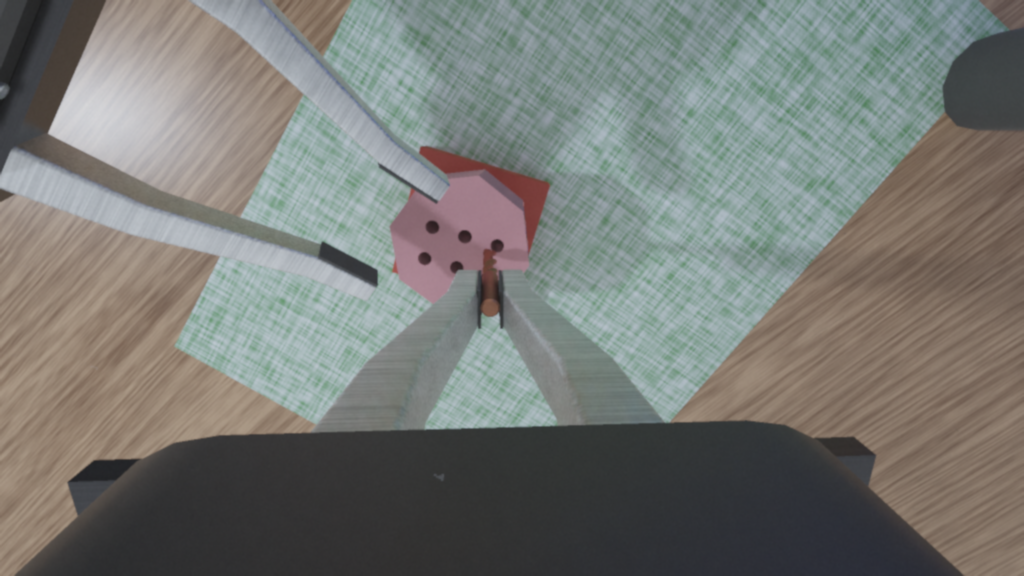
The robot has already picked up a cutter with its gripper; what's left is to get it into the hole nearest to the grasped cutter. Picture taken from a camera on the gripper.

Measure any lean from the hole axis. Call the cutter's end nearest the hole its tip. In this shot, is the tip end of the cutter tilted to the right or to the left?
It's tilted to the left.

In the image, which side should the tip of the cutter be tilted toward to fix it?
Right

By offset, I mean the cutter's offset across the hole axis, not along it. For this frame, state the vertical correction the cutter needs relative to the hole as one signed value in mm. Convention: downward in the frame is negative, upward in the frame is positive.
+3.3 mm

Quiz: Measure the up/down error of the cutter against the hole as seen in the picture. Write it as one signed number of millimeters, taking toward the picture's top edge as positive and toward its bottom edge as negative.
-3.3 mm

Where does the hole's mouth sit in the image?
[497, 245]

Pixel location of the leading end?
[489, 252]

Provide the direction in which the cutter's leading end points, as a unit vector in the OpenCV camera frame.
[-0.06, -0.29, 0.95]

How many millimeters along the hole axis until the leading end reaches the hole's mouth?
Can't tell exactly from nearly end-on: probably 0 to 14 mm. A look from the side would help.

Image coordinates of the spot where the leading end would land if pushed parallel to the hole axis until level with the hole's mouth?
[489, 252]

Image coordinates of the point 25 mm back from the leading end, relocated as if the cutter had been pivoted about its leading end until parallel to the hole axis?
[486, 264]

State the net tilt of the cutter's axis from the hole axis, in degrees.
4°
